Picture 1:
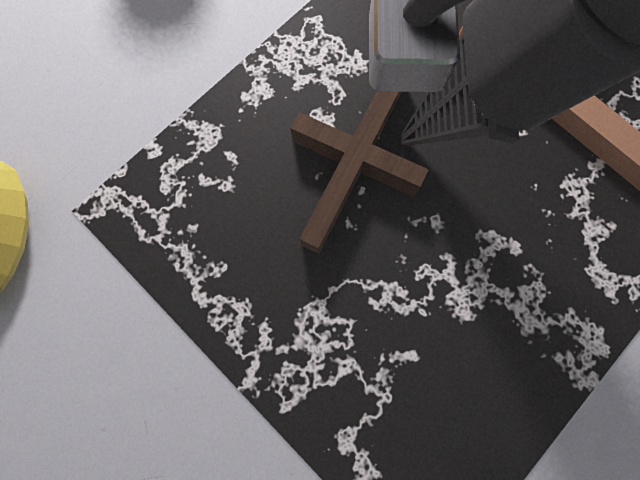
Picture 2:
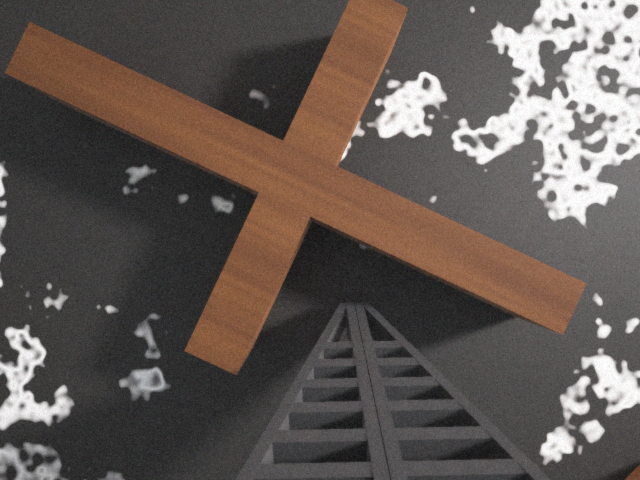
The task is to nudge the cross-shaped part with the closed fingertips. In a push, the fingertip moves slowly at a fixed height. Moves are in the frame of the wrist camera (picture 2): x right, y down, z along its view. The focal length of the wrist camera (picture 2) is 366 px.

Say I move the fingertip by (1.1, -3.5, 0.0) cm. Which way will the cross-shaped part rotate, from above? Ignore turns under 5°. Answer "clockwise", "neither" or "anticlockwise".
anticlockwise

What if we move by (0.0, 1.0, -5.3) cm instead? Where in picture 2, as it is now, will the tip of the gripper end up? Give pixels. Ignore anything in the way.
(385, 438)

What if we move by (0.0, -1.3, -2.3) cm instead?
(362, 277)

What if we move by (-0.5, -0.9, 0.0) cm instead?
(336, 281)
